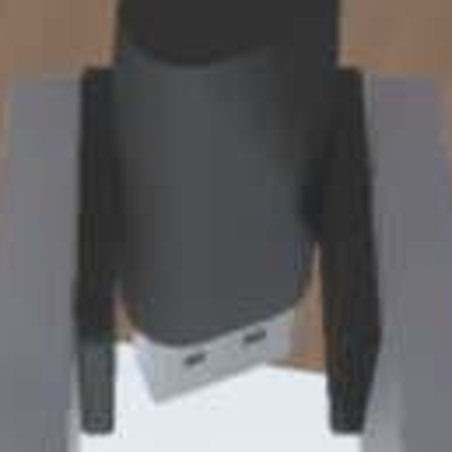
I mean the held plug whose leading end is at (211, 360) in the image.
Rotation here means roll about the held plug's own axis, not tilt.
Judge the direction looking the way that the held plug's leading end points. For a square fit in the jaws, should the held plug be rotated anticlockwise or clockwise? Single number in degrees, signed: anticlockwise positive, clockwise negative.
-22.6
